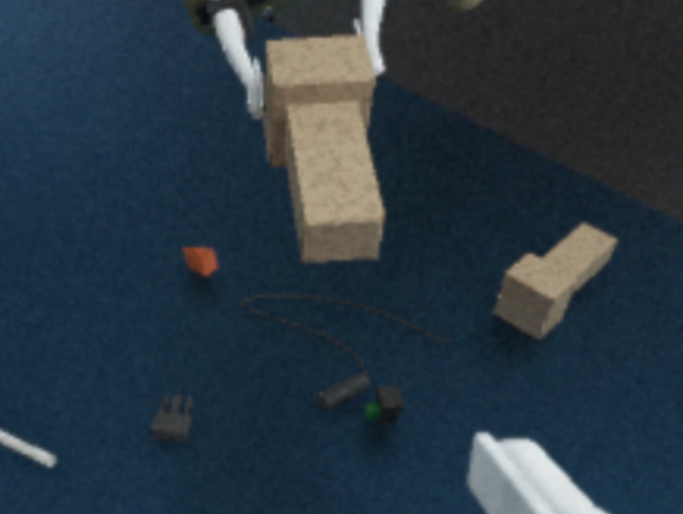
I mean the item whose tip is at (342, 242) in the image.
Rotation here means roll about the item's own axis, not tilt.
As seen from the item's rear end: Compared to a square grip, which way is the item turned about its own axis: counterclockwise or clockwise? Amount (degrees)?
Counterclockwise, 19 deg
